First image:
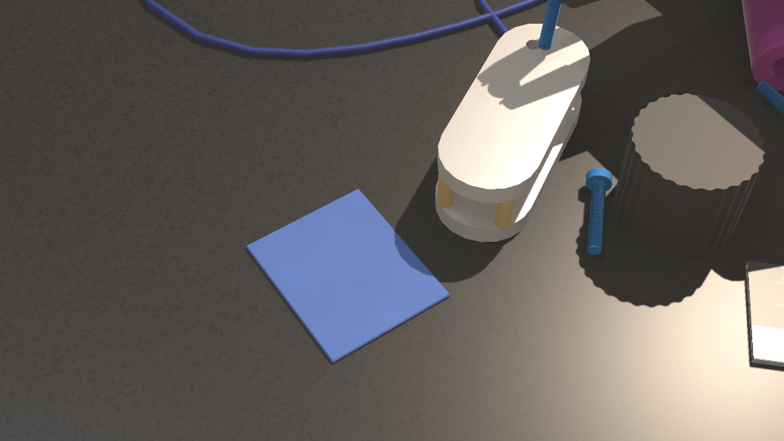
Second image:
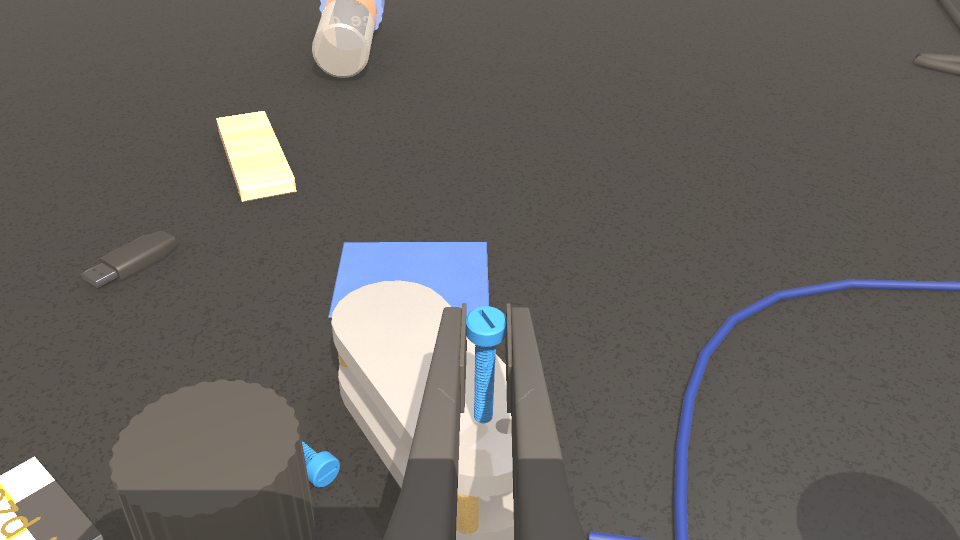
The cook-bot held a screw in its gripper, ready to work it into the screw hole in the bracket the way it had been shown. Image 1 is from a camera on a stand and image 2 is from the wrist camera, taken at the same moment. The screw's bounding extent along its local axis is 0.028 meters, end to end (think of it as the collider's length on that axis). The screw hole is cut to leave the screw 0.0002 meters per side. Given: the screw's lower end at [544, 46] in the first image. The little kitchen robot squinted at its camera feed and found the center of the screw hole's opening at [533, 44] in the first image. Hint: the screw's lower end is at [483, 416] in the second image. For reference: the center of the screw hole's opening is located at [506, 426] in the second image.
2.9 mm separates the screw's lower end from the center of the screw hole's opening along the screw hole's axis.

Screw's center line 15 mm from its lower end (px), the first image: [554, 4]
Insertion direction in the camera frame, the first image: [0.00, 0.62, 0.78]
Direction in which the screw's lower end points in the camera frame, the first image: [-0.08, 0.67, 0.74]
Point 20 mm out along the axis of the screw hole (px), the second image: [508, 353]
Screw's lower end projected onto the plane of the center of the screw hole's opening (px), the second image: [483, 426]
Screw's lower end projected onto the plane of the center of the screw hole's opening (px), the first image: [543, 53]
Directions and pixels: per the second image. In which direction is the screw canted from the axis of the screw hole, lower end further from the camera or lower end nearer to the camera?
Further
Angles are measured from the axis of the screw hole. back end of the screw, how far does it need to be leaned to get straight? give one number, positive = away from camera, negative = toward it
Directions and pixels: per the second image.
+6°
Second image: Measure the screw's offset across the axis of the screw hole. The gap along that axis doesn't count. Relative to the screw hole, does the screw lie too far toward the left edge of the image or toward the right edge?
It lies too far toward the left edge.
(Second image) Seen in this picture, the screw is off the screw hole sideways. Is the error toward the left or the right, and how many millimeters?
Toward the left, 4.7 mm
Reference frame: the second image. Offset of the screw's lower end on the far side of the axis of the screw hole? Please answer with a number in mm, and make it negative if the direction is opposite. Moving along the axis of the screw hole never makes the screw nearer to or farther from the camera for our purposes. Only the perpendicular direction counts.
-0.2
